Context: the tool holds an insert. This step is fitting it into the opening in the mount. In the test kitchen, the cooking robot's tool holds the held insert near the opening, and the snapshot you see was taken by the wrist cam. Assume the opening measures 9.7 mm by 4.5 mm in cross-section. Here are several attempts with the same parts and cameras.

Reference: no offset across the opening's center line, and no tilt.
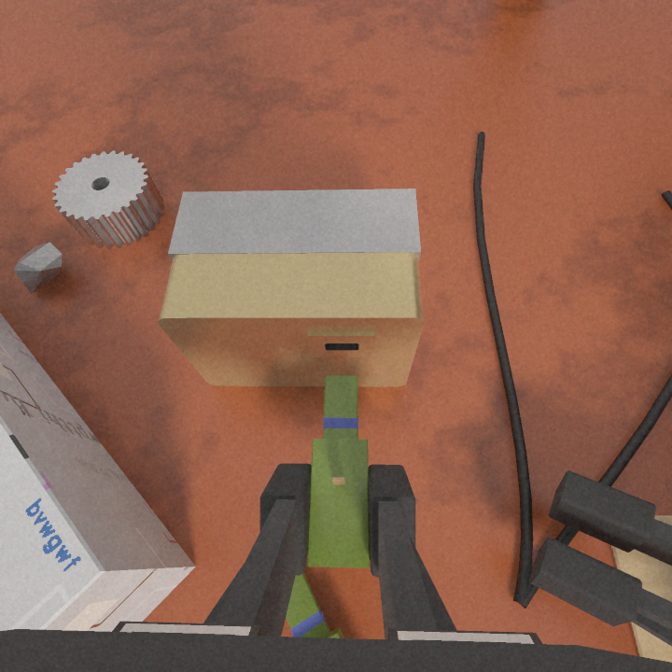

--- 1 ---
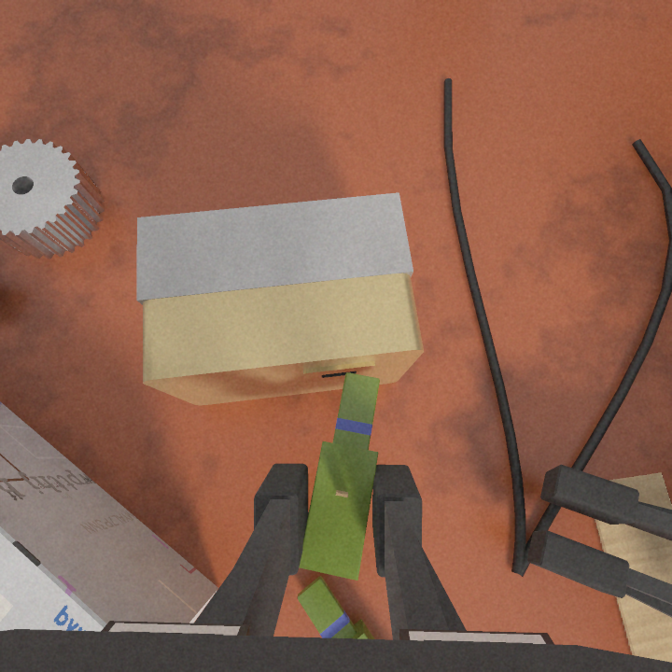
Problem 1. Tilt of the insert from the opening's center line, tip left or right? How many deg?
Right, 18°
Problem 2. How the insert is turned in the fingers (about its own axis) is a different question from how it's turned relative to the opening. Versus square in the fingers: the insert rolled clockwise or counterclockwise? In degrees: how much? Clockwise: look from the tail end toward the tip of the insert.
Clockwise, 1°

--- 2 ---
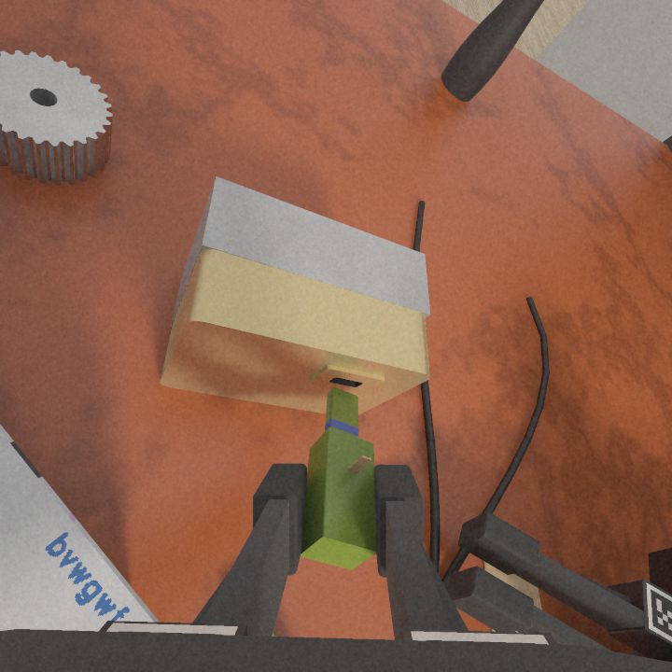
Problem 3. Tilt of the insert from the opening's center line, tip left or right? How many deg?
Right, 1°
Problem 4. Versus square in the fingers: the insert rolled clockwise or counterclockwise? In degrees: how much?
Clockwise, 31°

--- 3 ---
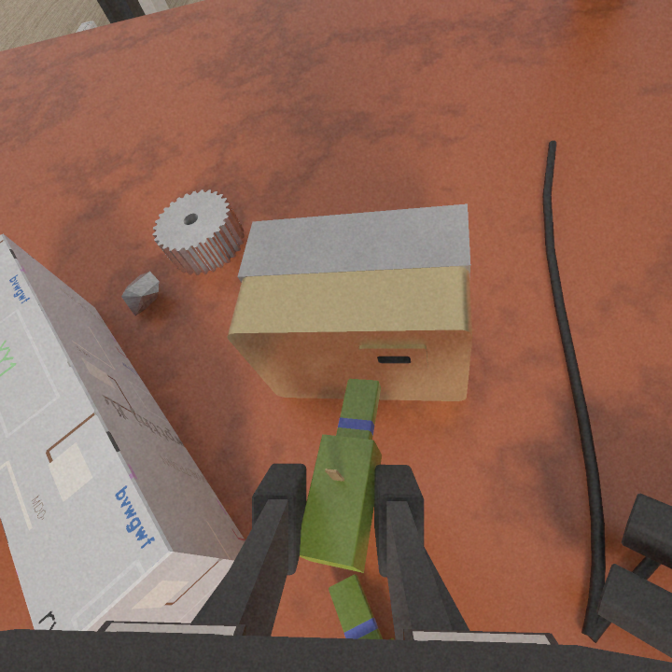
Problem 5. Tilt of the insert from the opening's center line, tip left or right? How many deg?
Right, 5°
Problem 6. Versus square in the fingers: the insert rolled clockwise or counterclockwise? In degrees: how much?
Counterclockwise, 14°

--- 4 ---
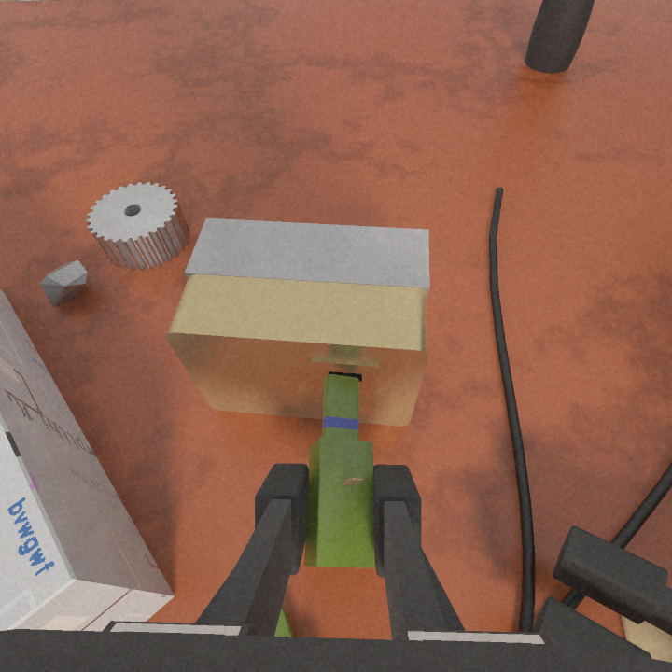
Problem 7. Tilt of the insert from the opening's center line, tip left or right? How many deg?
Left, 5°
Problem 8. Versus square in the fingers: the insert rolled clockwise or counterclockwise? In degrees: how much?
Clockwise, 19°

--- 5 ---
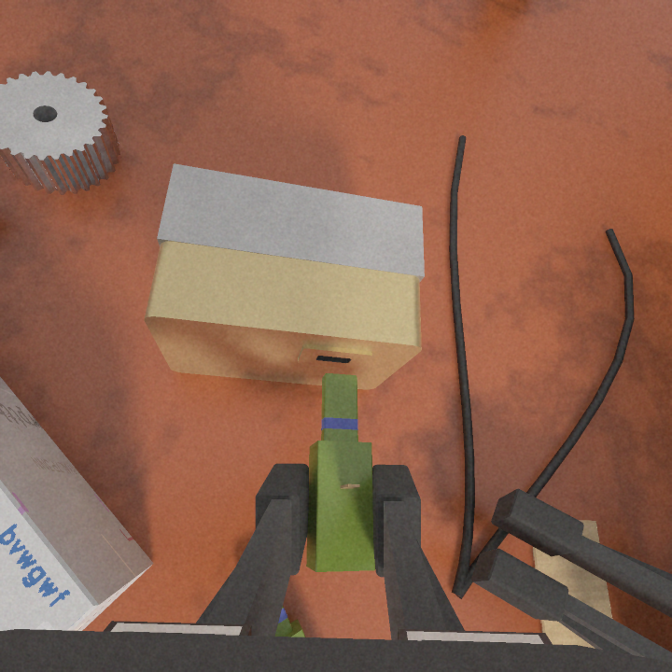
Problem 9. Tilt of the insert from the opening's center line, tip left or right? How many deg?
Left, 2°
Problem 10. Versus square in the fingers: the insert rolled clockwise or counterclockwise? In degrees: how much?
Clockwise, 16°

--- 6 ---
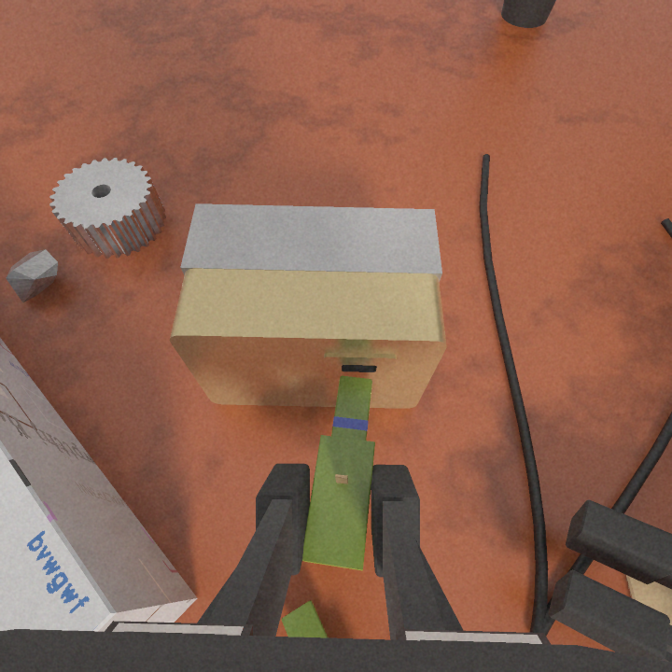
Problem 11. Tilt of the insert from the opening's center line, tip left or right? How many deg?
Right, 7°
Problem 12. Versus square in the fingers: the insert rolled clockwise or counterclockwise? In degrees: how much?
0°

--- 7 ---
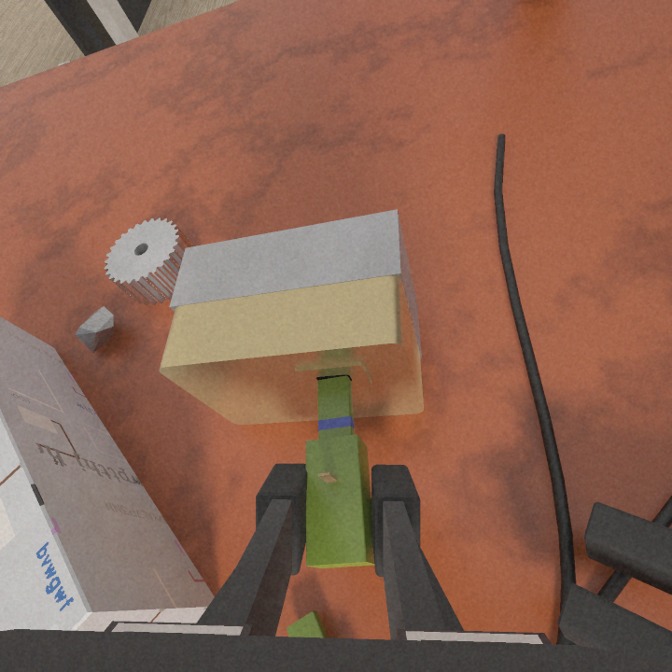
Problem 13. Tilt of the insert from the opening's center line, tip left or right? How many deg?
Left, 4°
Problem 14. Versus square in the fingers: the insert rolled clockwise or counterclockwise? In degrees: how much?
Counterclockwise, 14°
